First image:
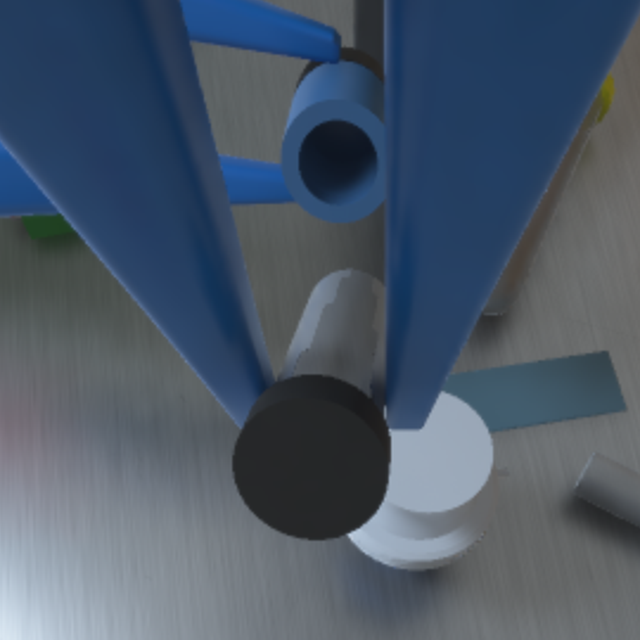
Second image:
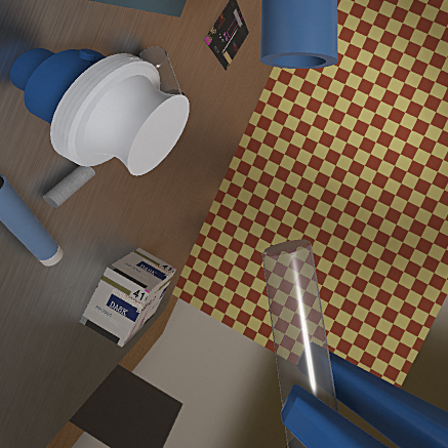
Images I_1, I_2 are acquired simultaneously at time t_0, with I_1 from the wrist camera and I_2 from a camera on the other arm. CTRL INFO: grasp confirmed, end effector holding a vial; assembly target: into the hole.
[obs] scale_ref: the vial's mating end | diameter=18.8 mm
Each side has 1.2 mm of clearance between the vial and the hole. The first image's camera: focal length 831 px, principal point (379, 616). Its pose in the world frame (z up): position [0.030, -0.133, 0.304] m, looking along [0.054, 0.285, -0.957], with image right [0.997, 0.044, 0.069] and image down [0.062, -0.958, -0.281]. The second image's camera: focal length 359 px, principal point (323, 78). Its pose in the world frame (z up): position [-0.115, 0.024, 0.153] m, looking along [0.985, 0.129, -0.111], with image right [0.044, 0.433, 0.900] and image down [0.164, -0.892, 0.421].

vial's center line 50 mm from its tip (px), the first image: (327, 407)
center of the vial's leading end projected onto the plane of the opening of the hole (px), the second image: (288, 64)
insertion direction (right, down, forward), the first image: [0.01, -0.74, 0.67]
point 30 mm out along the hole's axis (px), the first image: (332, 210)
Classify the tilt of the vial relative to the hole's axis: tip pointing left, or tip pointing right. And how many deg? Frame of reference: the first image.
right, 4°
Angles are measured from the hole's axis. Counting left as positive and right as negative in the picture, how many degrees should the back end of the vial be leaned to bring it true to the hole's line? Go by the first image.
-4°
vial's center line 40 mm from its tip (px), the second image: (304, 365)
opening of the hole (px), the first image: (338, 164)
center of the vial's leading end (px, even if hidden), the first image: (351, 314)
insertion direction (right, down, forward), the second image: [0.00, -0.99, 0.16]
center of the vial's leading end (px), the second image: (286, 245)
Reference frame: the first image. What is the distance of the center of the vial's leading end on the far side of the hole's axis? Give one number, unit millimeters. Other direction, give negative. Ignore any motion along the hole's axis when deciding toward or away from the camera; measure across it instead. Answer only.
+4.8
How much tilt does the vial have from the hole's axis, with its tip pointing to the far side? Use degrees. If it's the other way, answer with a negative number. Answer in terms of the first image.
+10
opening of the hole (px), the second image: (299, 61)
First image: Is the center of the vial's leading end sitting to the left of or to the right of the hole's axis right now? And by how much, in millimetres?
right, 6.3 mm
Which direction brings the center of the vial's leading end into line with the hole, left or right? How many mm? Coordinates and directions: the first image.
left, 6.3 mm
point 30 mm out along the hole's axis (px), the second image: (298, 138)
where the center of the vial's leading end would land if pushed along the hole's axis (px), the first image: (359, 186)
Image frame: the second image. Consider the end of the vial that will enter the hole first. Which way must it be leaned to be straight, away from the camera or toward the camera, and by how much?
Toward the camera, 5°
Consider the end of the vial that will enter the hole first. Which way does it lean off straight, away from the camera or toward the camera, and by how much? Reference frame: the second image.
Away from the camera, 5°
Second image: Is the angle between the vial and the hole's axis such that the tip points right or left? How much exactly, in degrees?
left, 10°
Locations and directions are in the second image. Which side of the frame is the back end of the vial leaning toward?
Right
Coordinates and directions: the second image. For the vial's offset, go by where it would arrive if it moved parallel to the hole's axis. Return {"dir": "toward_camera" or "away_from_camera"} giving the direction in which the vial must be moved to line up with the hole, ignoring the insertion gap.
{"dir": "toward_camera"}
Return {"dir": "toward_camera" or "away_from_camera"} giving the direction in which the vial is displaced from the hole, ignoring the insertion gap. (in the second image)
{"dir": "away_from_camera"}
